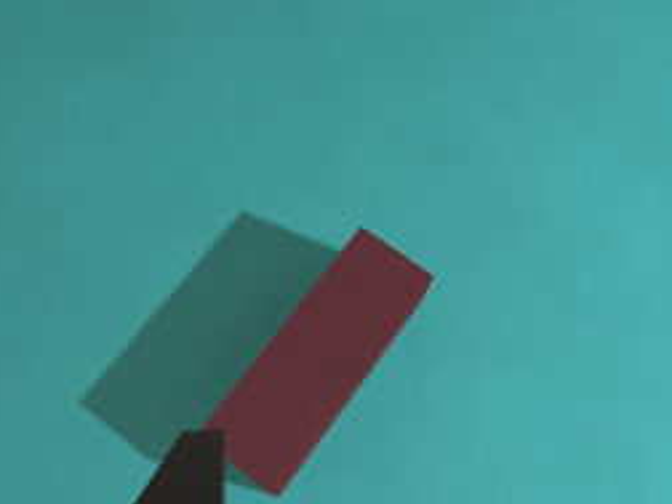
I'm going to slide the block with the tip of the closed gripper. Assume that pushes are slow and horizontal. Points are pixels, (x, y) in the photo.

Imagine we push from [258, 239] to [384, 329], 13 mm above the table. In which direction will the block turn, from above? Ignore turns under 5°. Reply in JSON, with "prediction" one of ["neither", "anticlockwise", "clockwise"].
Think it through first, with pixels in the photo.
In the photo, it goes mostly right.
The center of mass is at [319, 362].
The push's line passes above the center of mass.
Pushing right, above the center of mass, turns it clockwise.
Answer: {"prediction": "clockwise"}
